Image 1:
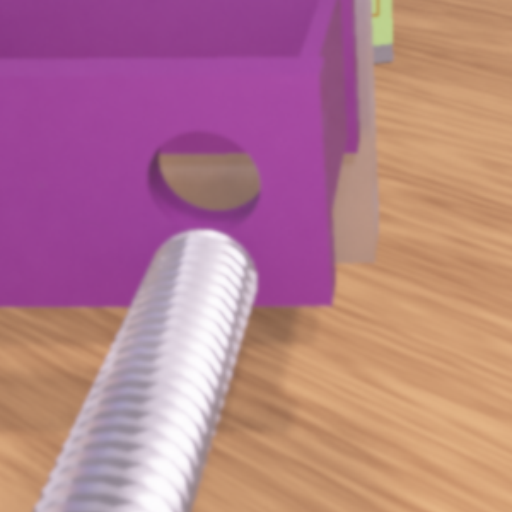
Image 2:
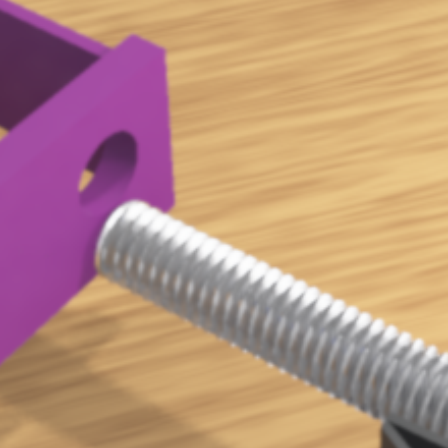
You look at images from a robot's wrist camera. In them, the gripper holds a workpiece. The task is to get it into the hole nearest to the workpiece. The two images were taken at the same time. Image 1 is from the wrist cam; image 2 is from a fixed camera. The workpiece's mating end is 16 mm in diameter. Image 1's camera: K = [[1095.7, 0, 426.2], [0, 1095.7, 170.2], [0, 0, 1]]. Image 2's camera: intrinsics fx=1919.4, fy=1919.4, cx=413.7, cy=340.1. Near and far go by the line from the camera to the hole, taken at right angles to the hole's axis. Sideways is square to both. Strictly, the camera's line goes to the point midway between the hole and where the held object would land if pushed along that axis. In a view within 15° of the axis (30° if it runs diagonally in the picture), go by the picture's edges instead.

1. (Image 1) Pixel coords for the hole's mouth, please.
[203, 183]
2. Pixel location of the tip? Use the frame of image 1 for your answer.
[205, 274]
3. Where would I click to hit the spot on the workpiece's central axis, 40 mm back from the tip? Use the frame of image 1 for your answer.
[137, 452]
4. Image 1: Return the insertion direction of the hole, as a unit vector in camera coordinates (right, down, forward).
[0.01, -0.43, 0.90]
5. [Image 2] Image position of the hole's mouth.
[108, 173]
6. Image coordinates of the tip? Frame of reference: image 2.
[119, 238]
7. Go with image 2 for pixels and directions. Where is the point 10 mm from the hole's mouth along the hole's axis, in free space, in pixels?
[154, 196]
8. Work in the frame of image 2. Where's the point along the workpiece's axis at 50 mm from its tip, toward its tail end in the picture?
[348, 355]
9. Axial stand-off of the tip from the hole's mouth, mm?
1.8 mm
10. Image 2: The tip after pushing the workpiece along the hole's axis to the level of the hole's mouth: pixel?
[111, 234]
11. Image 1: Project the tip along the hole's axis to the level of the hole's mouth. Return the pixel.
[207, 268]
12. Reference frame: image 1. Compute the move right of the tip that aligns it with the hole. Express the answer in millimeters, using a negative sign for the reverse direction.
-5.2
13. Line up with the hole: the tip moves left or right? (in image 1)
left
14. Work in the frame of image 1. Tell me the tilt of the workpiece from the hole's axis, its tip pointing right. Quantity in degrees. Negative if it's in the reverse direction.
0
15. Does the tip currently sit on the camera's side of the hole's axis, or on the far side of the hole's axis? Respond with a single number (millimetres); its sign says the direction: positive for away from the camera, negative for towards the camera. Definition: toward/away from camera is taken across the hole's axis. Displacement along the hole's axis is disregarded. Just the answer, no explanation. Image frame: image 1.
+13.2
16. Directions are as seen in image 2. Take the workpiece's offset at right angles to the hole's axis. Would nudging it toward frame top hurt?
No
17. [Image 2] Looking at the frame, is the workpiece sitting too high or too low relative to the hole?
Too low
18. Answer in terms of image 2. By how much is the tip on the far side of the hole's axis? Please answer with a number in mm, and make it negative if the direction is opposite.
+10.5
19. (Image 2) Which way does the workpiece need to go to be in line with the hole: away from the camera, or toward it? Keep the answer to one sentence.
It needs to go toward the camera.
